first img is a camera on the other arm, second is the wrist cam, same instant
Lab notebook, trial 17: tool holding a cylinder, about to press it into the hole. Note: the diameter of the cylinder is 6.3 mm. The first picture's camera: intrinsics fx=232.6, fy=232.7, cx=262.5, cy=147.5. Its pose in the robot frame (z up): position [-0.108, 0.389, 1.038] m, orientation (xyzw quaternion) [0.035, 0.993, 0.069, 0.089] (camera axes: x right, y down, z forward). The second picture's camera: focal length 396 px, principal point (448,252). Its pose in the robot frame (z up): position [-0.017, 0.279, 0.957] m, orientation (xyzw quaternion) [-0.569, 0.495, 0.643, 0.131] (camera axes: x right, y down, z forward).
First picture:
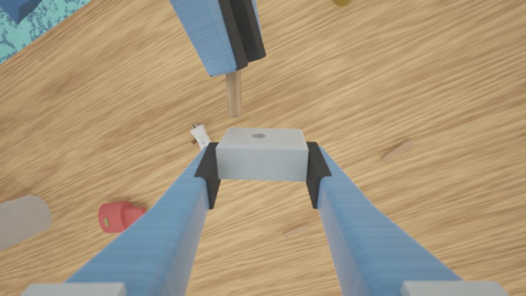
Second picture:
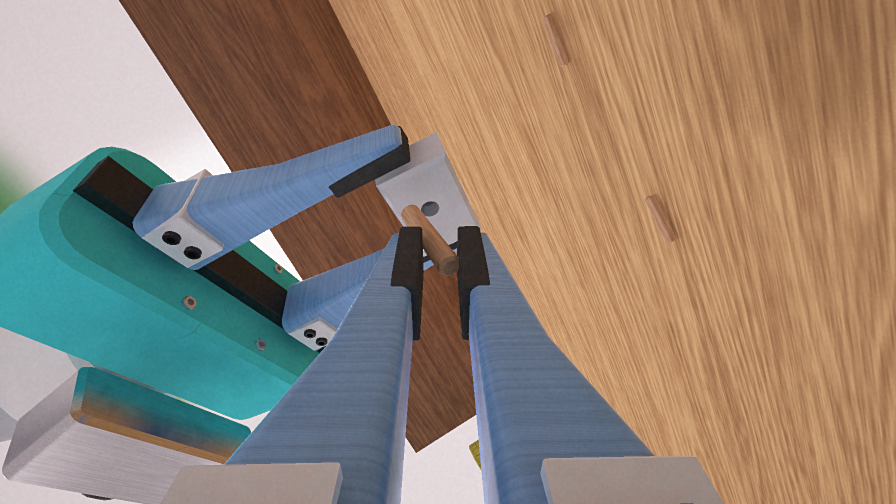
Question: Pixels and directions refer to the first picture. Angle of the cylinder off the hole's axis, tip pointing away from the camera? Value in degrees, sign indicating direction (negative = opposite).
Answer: -13

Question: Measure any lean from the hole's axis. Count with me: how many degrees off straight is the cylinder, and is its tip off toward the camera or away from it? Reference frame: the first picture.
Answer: 13 degrees, toward the camera.

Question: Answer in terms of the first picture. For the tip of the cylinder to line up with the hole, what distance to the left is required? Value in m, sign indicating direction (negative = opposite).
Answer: -0.010

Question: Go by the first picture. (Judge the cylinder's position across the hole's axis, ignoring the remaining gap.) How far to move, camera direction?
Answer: 4 mm away from the camera.

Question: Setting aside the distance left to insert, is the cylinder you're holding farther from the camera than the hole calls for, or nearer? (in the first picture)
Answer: Nearer
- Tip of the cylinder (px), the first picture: (234,117)
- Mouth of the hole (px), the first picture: (258,135)
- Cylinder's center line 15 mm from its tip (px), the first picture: (233,80)
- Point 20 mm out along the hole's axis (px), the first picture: (258,90)
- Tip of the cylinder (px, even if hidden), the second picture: (409,212)
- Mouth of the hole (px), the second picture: (430,209)
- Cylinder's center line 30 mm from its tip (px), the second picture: (448,264)
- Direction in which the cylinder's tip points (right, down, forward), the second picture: [-0.41, -0.53, 0.74]
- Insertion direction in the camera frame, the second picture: [-0.22, -0.66, 0.72]
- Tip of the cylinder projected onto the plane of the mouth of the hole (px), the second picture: (405,195)
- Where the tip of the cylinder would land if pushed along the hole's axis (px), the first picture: (235,139)

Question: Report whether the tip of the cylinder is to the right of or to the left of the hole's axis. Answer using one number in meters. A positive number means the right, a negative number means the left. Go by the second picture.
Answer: -0.007

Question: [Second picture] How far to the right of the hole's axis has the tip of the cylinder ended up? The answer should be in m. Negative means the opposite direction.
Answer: -0.007

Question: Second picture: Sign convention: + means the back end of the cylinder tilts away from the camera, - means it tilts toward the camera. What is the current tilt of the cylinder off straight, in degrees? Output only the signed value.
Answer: -5

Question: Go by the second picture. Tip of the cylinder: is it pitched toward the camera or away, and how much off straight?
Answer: Away, 5°
